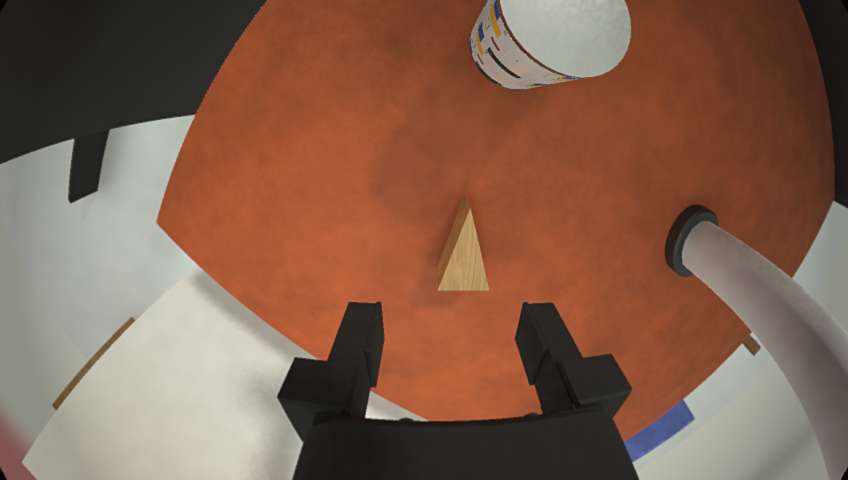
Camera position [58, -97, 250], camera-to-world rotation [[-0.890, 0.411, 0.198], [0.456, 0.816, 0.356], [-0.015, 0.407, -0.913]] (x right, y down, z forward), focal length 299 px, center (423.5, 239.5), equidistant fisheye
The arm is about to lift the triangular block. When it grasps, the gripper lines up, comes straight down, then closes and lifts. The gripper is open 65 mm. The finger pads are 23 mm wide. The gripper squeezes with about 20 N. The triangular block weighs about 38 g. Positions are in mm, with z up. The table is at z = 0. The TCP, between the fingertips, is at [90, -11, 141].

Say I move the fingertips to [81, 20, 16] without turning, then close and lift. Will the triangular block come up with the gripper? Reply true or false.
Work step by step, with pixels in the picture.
Open fingertips: [429, 250] and [502, 251]
Their height above the table: 16 mm
Way in: clear.
The fingers overlap it by 23 mm from their tips.
Width at the pads: 35 mm
Once gripped, the pads press on it about 15° from head-on.
Weight: about 38 g
Center of mass: [463, 254], 1 mm horizontally from the middle of where it's gripped
The pads can hold that.
Answer: true
